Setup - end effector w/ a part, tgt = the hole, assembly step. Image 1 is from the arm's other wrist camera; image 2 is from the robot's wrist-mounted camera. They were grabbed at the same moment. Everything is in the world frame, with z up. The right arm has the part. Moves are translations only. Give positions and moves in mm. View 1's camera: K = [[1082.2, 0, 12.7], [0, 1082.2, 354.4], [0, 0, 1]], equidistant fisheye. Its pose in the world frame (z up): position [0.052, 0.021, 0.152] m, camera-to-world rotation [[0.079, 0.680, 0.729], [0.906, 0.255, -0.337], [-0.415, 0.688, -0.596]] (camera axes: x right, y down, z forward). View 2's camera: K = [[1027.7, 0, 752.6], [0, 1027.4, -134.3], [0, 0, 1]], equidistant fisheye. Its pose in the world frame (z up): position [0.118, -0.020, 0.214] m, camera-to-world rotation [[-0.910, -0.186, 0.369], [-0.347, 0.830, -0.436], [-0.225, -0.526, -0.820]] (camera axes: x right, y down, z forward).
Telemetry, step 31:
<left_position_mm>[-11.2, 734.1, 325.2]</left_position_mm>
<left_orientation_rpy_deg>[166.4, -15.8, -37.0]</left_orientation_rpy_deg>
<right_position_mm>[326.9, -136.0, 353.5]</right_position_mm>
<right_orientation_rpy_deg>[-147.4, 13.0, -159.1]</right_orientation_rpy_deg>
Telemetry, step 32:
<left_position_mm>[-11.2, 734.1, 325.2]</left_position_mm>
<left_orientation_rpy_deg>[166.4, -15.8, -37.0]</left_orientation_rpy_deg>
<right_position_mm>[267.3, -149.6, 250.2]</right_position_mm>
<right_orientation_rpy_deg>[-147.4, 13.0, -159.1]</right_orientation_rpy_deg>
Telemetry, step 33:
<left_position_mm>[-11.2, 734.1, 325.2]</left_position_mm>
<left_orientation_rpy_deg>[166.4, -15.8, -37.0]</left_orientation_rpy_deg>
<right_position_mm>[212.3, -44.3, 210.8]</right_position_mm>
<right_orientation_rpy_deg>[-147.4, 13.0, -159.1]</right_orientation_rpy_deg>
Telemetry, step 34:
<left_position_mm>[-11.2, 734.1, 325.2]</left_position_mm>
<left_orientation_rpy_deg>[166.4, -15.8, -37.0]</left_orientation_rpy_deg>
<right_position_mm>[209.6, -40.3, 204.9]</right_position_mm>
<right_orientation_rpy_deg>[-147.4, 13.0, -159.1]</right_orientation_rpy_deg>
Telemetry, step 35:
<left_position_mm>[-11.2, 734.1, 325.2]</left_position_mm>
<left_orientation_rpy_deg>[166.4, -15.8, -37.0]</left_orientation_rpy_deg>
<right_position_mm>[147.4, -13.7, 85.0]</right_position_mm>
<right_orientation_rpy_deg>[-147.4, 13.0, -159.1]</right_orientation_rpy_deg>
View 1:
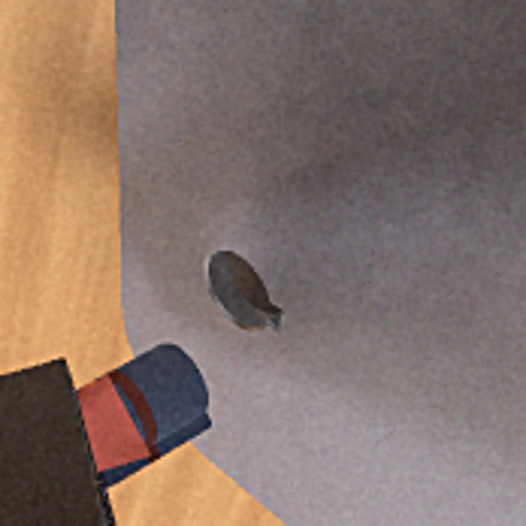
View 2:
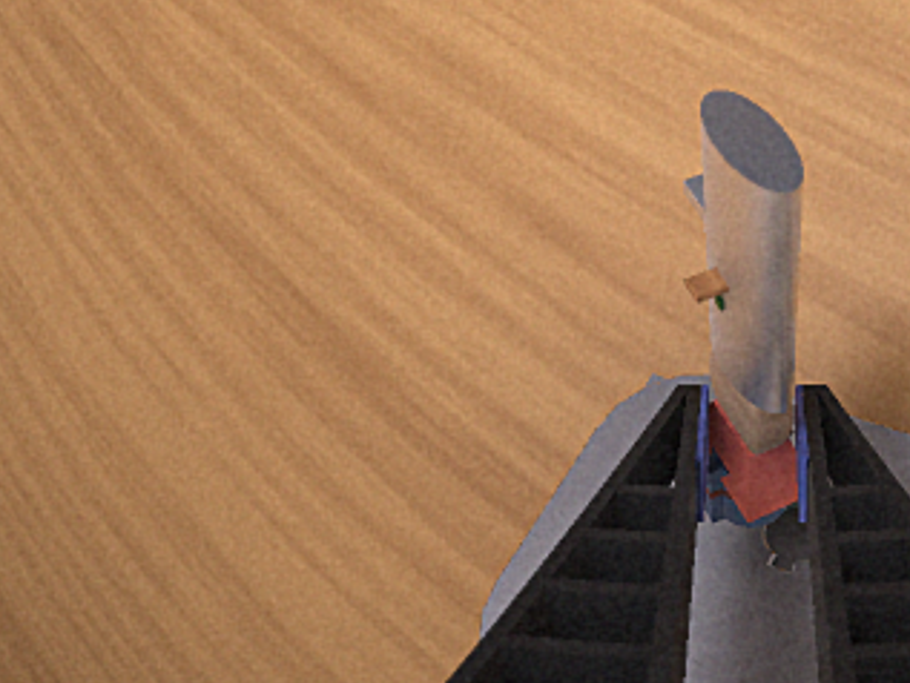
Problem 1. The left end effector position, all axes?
[-11.2, 734.1, 325.2]
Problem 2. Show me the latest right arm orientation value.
[-147.4, 13.0, -159.1]
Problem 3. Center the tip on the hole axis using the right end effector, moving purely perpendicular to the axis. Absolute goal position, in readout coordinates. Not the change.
[141.2, -15.4, 84.1]
